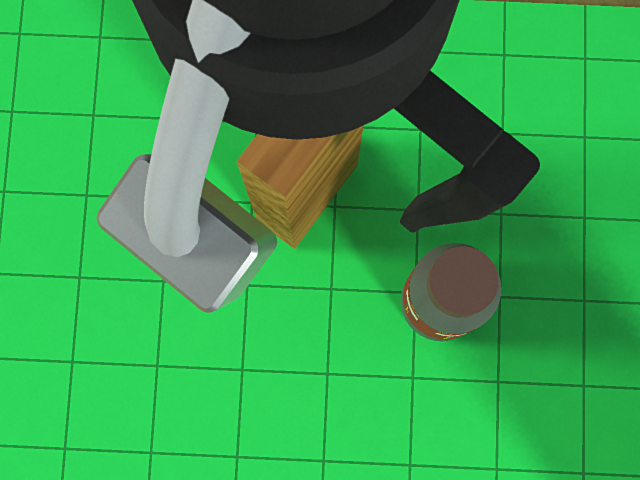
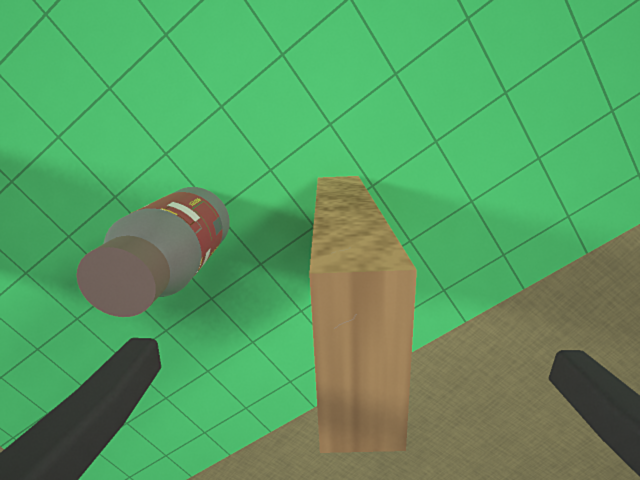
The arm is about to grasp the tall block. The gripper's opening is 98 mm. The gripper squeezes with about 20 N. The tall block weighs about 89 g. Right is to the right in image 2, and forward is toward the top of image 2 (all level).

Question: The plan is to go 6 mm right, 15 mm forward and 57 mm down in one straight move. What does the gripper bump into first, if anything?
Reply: Nothing
